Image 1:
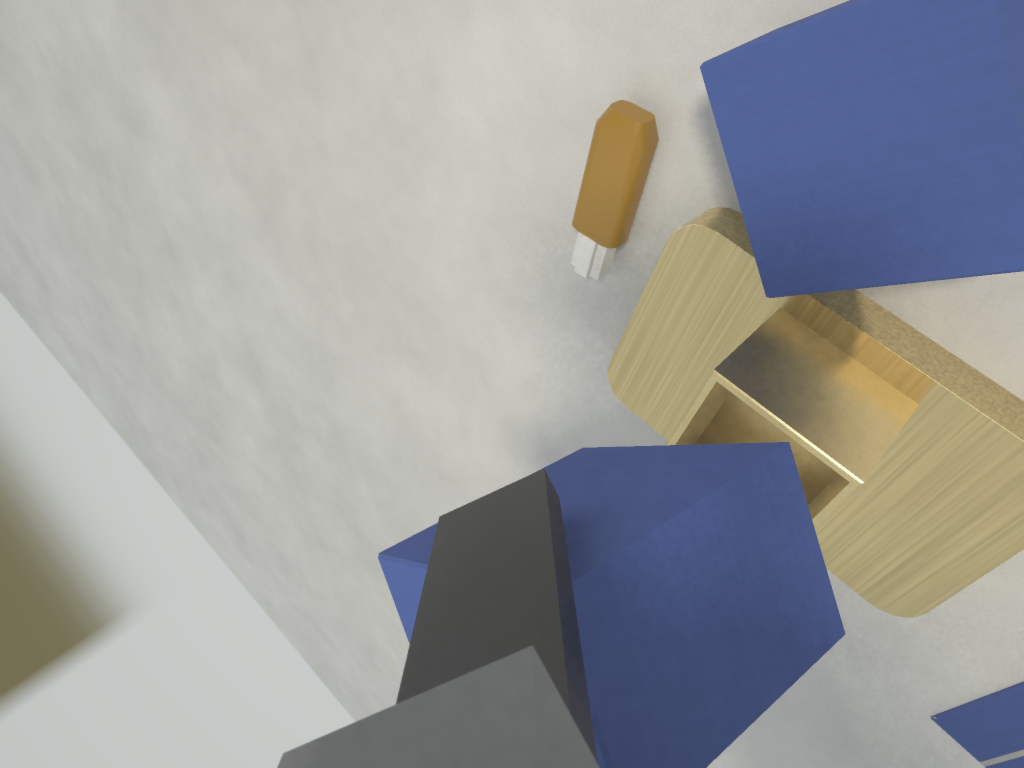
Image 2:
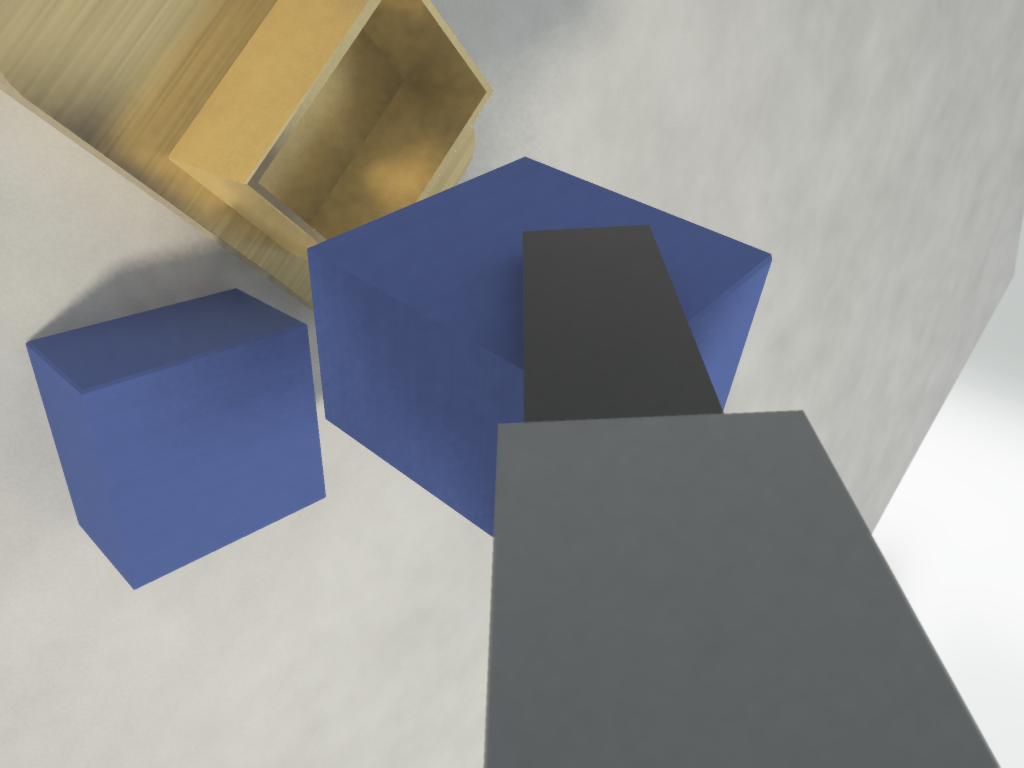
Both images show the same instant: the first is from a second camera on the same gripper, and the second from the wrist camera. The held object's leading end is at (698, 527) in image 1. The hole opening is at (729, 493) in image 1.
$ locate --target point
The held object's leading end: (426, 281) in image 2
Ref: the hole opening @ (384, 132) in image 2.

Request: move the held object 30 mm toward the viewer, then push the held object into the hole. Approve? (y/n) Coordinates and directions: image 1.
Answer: No. That move goes the wrong way. Swing the held object's back end 11° to the right and 3° away from the viewer, pivoting on its leading end. Twist it 38° anticlockwise, as seen from its back end. Shift the held object 30 mm away from the viewer. Then guide it straight in.
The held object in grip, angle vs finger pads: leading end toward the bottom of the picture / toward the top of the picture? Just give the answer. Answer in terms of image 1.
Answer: down
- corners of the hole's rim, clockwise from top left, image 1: (716, 381), (850, 482), (741, 589), (638, 501)
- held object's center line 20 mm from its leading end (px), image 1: (632, 572)
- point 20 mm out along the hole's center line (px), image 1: (690, 538)
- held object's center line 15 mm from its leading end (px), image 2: (483, 311)
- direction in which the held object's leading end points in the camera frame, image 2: [-0.77, -0.44, 0.46]
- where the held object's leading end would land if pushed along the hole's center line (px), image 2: (313, 237)
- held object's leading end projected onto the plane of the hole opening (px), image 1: (785, 427)
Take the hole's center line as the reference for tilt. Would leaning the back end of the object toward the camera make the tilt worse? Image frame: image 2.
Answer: No
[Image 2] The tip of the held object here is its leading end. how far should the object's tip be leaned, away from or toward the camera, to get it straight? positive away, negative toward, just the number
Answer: +9°
